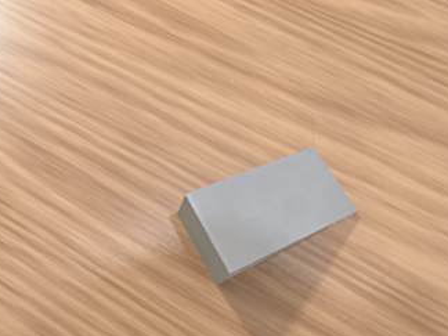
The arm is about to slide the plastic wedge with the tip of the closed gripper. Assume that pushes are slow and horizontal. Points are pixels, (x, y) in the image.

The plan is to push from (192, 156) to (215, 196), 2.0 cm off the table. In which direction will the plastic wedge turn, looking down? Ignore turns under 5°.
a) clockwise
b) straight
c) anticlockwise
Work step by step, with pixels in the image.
In the image, it goes mostly down.
The center of mass is at (252, 217). Projected to the push's height, it's at (257, 211).
The push's line passes left of the center of mass.
Pushing down, left of the center of mass, turns it counterclockwise.
Answer: c
